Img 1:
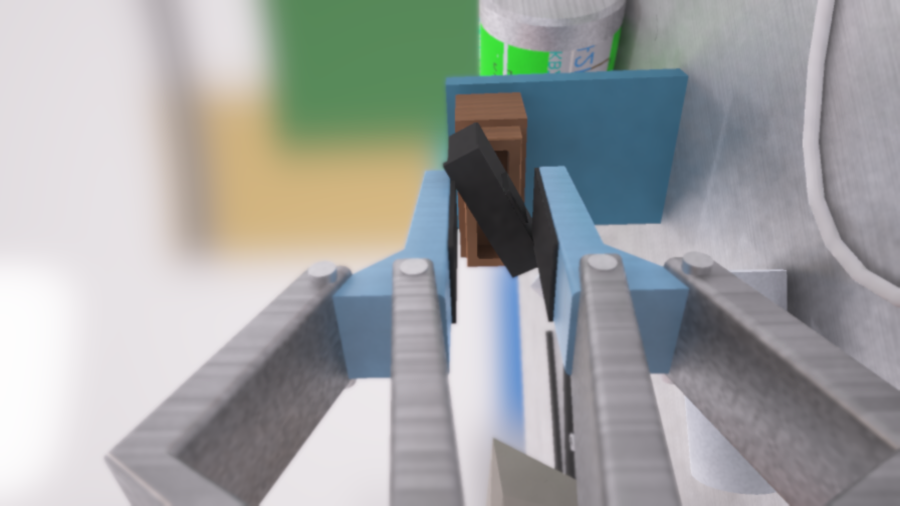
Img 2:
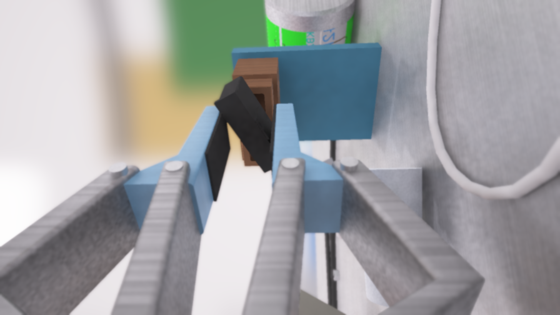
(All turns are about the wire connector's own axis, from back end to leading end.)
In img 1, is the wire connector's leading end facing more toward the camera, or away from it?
Away
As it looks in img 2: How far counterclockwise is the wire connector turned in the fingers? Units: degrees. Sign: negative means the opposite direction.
+27
